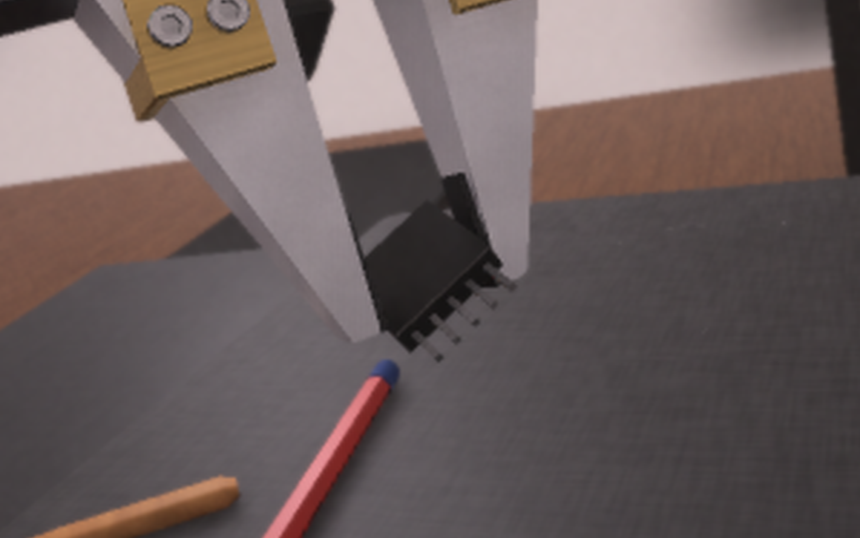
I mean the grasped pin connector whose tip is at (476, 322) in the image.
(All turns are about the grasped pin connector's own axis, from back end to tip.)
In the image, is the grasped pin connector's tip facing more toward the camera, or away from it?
Toward
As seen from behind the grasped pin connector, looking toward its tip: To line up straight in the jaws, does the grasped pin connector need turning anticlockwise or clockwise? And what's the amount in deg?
Anticlockwise, 27°
